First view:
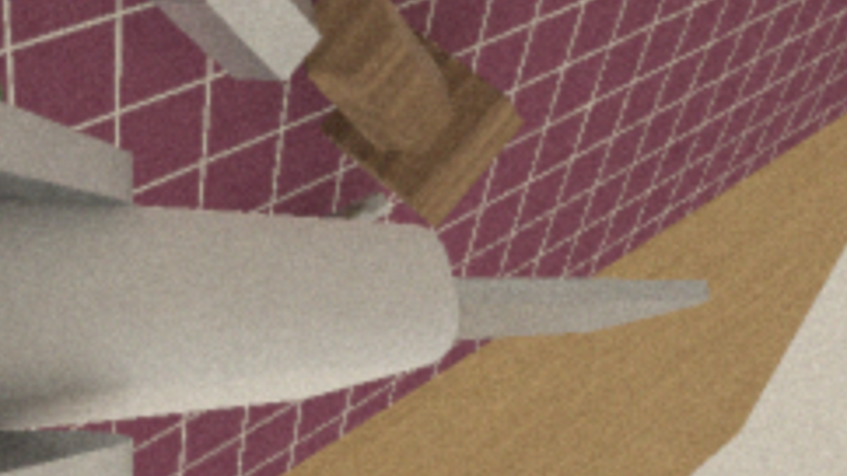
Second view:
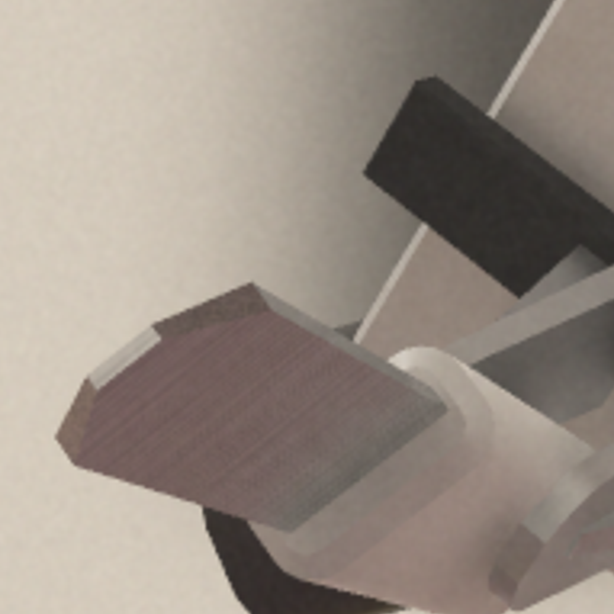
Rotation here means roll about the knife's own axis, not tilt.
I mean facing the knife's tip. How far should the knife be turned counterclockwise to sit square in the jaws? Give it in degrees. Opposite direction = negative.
13.4

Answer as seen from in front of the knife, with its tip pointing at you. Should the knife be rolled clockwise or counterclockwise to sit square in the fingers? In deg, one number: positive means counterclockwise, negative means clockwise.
13.4

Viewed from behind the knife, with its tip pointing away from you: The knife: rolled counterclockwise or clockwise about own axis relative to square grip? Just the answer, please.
counterclockwise

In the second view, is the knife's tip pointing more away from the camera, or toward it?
toward

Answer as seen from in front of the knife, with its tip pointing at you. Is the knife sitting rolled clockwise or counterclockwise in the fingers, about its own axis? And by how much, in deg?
clockwise, 13.4°
